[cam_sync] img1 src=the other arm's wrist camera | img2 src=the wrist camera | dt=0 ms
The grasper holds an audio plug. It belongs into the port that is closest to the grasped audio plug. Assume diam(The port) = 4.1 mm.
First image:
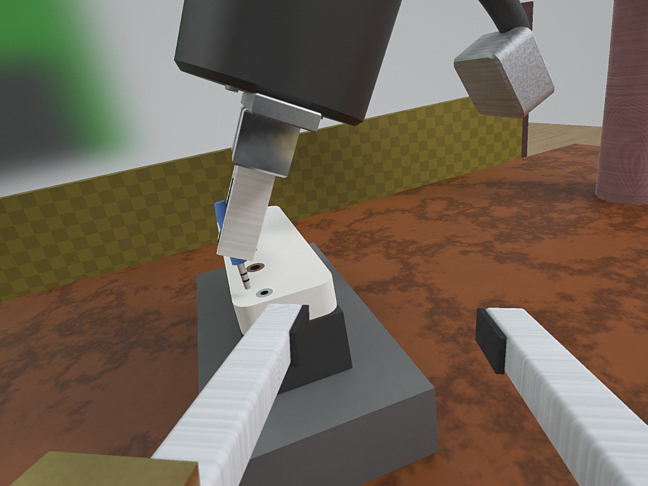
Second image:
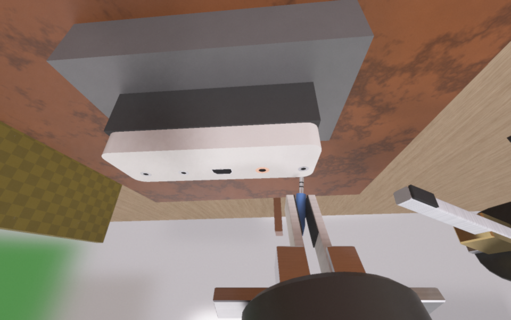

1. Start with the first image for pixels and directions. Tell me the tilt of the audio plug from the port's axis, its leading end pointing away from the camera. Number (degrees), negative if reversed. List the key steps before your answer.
Leading end at (248, 288)
30 mm back along its center line: (229, 230)
If it were straight, that would be at (233, 231)
The difference has a component of 2.8 px away from the camera
At about 0.69 px/mm, that's 2.8 / 0.69 = 4.1 mm
Its tail end leans asin(4.1 / 30) = 8° that way, so its leading end points toward the camera
Final answer: -8

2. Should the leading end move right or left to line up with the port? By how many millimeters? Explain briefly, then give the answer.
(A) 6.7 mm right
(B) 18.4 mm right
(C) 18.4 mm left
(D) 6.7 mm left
Leading end at (248, 288), port at (264, 292)
Gap along the axis ≈ 4.2 mm
Pushed straight in, it lands at (250, 296)
Its miss has a component of 13.9 px left
Scale that way ≈ 2.08 px/mm
Offset = 13.9 / 2.08 = 6.7 mm
Final answer: A

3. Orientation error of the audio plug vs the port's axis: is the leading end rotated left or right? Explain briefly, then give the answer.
Leading end at (248, 288)
30 mm back along its center line: (229, 230)
If it were straight, that would be at (233, 231)
The difference has a component of 3.8 px left
At about 2.23 px/mm, that's 3.8 / 2.23 = 1.7 mm
Its tail end leans asin(1.7 / 30) = 3° that way, so its leading end points right
Final answer: Right
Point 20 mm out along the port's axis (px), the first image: (255, 256)
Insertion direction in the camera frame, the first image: [0.16, 0.91, 0.39]
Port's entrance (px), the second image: (303, 168)
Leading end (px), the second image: (301, 177)
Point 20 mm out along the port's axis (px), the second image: (306, 193)
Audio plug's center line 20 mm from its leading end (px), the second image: (300, 202)
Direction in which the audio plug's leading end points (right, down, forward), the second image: [0.13, -0.90, 0.41]
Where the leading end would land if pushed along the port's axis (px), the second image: (301, 172)

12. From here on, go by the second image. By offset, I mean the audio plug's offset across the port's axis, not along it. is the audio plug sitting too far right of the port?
no

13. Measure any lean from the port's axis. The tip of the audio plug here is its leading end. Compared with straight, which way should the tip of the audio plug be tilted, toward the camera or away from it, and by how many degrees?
Away from the camera, 2°

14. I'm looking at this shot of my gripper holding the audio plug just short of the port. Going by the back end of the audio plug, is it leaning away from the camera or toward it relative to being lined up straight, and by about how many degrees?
Away from the camera, 2°

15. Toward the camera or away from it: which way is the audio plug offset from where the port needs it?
Away

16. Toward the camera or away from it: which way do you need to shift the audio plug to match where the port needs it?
Toward
